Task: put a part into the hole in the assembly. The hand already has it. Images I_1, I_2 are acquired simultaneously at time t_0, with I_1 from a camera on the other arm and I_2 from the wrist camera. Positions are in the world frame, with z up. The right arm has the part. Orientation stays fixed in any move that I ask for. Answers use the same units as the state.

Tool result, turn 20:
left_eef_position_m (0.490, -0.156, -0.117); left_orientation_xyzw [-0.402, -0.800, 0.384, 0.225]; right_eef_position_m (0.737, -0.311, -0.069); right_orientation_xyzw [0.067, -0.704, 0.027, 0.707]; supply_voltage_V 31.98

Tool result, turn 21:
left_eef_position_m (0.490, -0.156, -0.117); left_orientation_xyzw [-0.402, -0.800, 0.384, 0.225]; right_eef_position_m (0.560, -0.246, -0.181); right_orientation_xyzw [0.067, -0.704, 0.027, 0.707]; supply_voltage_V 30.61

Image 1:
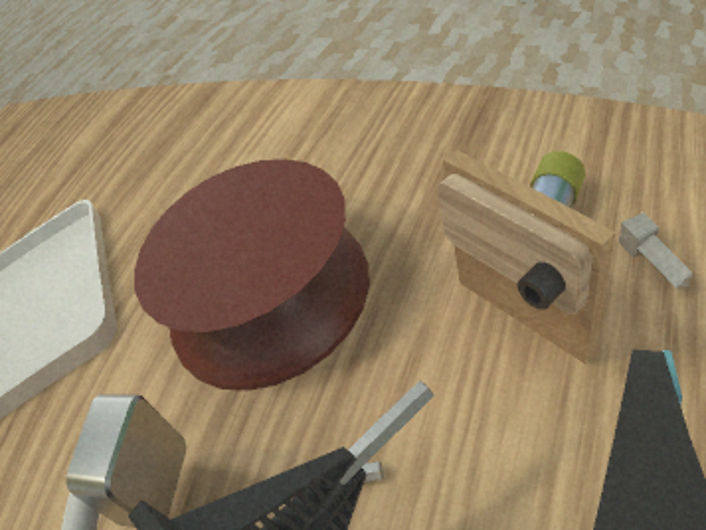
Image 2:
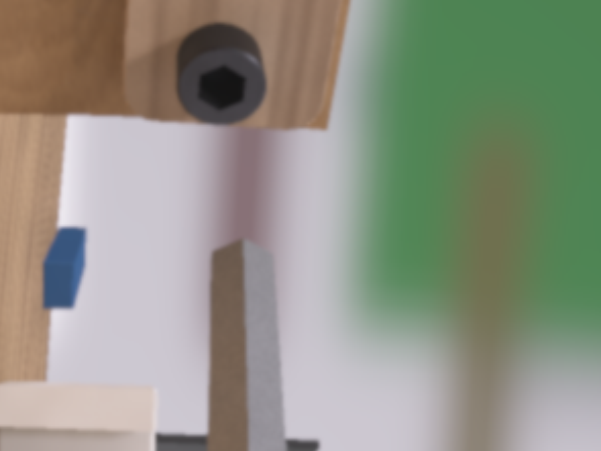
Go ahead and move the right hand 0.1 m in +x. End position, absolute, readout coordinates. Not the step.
(0.660, -0.246, -0.181)
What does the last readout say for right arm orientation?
[0.067, -0.704, 0.027, 0.707]
